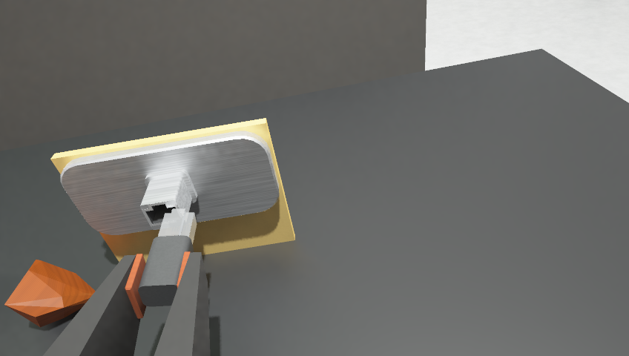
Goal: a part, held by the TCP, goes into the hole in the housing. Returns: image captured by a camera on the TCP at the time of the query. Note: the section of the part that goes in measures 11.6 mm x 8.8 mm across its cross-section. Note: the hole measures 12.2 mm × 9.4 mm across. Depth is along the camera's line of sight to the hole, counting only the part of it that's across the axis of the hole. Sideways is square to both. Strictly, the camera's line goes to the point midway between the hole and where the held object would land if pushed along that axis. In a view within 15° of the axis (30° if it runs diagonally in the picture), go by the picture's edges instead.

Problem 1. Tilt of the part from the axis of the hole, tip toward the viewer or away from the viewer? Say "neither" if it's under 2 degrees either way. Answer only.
neither
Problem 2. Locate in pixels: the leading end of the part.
(181, 218)
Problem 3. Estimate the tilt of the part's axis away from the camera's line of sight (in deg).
44
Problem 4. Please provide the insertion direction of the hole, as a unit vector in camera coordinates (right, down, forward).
[-0.08, -0.61, 0.79]
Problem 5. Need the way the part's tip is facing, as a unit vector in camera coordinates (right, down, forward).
[-0.08, -0.61, 0.79]
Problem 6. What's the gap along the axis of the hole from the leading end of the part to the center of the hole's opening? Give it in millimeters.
1.7 mm
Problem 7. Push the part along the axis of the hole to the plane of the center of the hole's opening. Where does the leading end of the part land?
(181, 215)
